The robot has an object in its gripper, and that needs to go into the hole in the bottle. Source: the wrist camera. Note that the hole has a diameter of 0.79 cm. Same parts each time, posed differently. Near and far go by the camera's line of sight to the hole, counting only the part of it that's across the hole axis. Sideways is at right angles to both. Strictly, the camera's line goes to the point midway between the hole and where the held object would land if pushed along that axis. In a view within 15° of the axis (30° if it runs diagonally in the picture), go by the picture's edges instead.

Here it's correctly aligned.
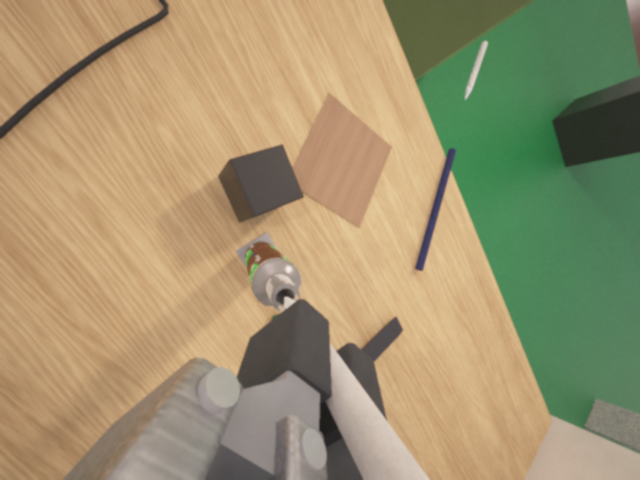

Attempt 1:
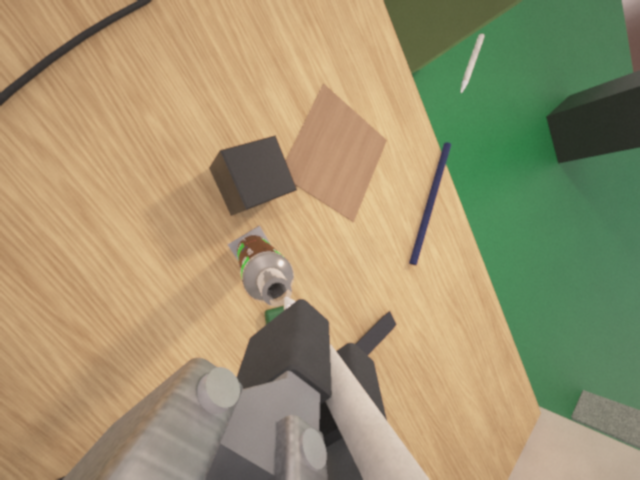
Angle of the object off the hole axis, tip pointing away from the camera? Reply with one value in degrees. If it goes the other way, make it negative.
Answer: 2
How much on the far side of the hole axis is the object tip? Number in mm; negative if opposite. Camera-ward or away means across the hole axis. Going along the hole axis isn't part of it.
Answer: 4.4
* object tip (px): x=286, y=298
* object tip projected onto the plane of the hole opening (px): x=286, y=298

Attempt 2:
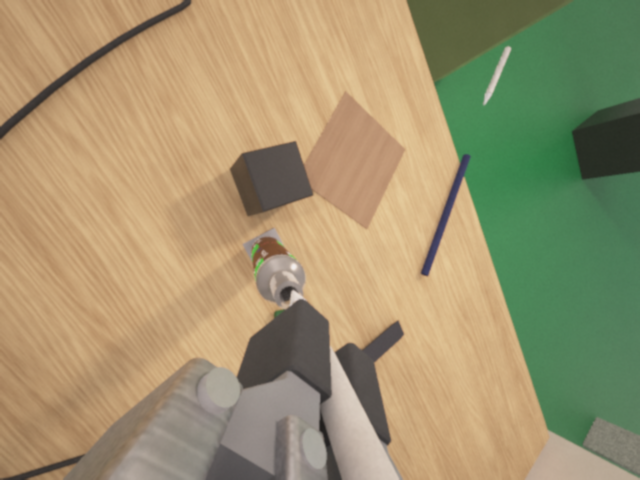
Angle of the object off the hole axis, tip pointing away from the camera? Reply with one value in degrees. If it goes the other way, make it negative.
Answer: -1
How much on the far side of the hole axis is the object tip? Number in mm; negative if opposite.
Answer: -0.7
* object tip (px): x=293, y=292
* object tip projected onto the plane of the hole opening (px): x=292, y=291

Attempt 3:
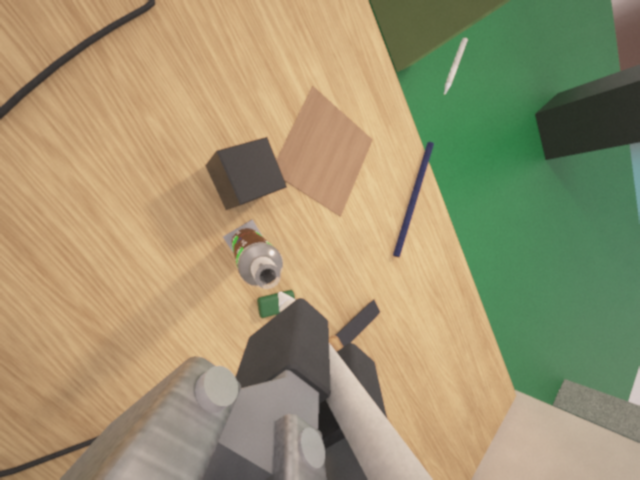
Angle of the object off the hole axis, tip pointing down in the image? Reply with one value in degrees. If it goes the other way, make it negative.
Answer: 0
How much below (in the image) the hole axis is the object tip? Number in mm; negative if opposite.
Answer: 1.6
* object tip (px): x=280, y=293
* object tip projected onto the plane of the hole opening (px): x=271, y=279

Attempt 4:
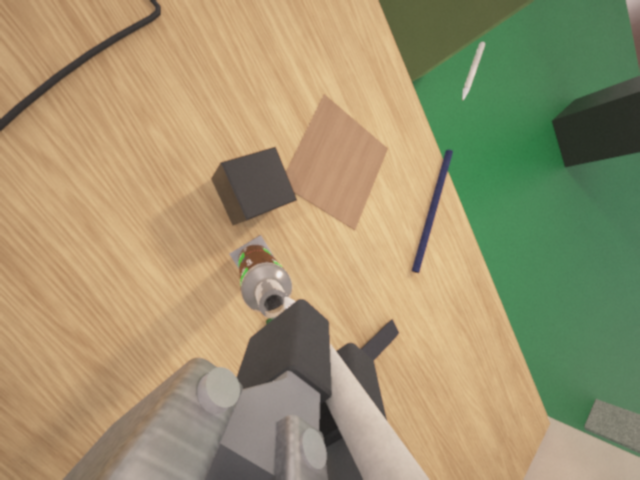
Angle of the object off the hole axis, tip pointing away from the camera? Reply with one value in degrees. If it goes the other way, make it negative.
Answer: 0
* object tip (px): x=286, y=298
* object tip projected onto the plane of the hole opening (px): x=285, y=297

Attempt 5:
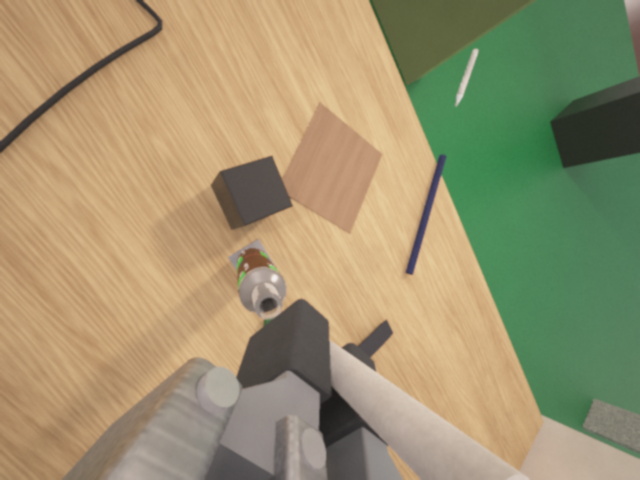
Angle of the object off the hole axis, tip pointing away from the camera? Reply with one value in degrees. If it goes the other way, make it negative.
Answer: 6
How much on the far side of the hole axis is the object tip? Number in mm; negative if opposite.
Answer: 1.2
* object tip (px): x=277, y=315
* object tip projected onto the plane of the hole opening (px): x=273, y=306

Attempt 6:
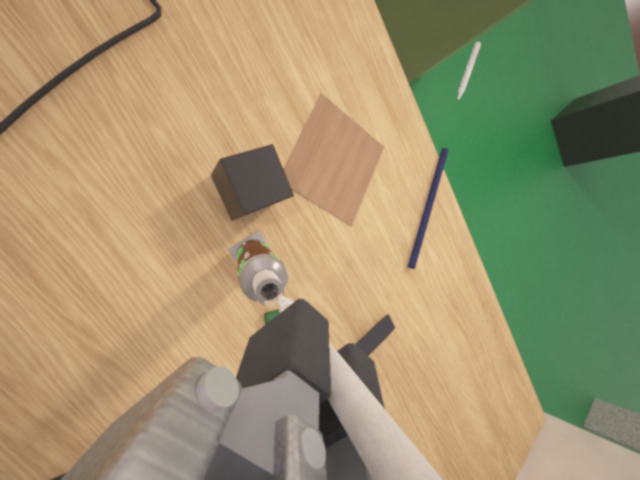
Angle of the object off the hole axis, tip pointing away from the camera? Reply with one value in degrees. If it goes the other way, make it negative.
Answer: -2
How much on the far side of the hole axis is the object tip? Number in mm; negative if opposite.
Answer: 1.8
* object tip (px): x=280, y=297
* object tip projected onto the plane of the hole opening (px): x=277, y=292
